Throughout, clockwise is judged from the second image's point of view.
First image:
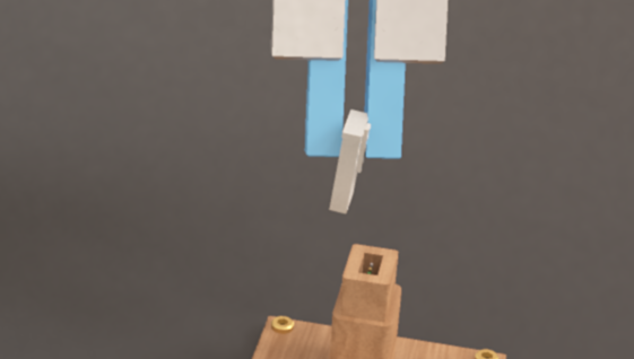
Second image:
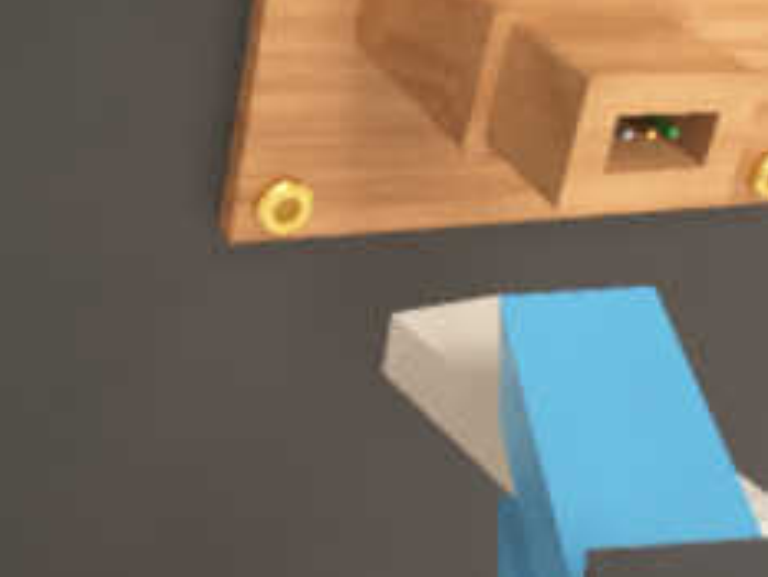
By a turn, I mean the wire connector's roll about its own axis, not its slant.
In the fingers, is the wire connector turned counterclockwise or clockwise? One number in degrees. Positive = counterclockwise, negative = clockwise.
-15

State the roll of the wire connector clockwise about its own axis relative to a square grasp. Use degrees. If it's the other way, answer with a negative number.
15
